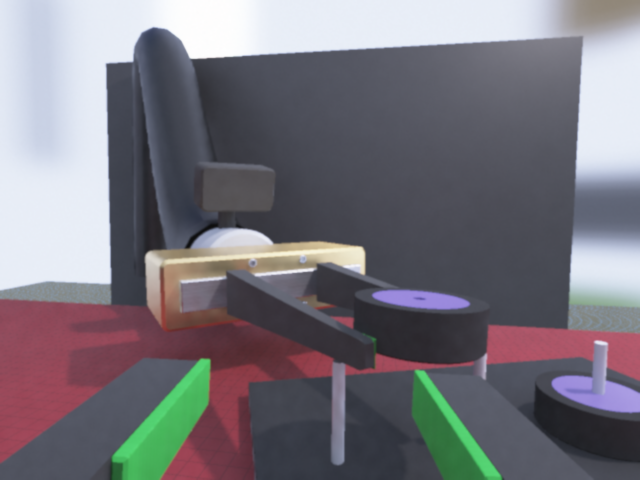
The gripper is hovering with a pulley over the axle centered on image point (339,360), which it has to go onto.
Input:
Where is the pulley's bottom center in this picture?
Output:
[417, 342]
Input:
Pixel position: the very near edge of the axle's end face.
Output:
[338, 363]
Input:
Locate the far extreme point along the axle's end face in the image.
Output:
[339, 358]
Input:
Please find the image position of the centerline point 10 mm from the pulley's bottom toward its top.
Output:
[418, 314]
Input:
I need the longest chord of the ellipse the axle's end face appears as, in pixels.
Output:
13
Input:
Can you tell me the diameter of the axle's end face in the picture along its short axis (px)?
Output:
5
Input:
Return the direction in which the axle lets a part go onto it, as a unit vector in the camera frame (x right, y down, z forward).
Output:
[-0.01, 1.00, 0.06]
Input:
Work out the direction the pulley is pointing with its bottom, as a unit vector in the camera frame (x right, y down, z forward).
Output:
[-0.05, 1.00, 0.04]
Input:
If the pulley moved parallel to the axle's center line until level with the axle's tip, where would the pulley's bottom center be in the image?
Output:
[416, 360]
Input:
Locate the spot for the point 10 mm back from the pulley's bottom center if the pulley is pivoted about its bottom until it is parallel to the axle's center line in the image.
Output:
[417, 315]
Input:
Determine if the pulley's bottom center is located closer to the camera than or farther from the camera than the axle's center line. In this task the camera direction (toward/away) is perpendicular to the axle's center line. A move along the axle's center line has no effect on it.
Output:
Farther
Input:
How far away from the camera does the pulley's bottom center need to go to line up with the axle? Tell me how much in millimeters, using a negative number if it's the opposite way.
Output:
-6
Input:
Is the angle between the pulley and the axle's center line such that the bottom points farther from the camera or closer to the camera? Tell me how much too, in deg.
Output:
2° closer
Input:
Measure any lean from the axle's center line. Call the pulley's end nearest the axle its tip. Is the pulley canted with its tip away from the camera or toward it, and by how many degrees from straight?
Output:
Tip toward the camera, 2°
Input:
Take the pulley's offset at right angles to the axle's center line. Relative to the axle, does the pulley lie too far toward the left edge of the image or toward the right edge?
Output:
It lies too far toward the right edge.
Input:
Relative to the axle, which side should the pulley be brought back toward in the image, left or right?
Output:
Left
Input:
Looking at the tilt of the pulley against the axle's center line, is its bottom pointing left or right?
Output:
Left
